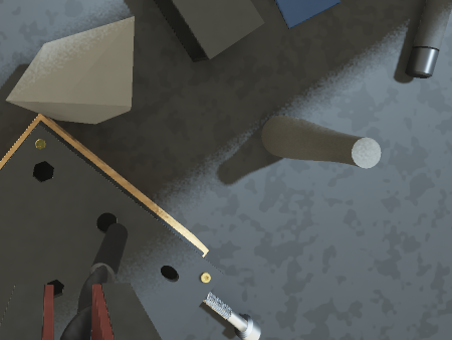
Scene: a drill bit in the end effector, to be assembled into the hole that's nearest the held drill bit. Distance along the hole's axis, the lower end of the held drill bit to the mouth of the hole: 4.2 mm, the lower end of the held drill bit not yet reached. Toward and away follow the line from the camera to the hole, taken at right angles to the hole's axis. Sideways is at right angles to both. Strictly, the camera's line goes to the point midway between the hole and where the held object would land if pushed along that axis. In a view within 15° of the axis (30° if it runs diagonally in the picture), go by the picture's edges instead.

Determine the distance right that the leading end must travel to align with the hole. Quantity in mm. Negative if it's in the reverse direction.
-2.4

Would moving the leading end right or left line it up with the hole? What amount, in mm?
Left, 2.4 mm

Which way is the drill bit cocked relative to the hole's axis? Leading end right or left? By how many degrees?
Right, 18°

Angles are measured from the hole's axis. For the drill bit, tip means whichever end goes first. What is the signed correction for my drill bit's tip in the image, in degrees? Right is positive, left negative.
-18°

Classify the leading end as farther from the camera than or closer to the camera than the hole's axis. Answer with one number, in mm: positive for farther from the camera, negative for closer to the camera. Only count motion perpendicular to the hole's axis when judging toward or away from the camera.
3.3

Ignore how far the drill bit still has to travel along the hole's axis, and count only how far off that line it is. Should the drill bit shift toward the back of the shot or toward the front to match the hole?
Toward the front

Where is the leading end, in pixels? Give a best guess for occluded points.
[117, 232]

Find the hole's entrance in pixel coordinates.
[107, 223]

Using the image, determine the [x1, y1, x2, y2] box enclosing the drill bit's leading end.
[109, 224, 126, 240]

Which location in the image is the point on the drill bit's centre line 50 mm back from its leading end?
[88, 314]

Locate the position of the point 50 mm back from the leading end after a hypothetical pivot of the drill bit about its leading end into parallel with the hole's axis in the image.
[154, 316]

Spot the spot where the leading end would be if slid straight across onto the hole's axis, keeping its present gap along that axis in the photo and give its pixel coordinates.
[108, 227]

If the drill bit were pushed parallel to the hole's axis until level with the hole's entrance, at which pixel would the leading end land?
[115, 228]
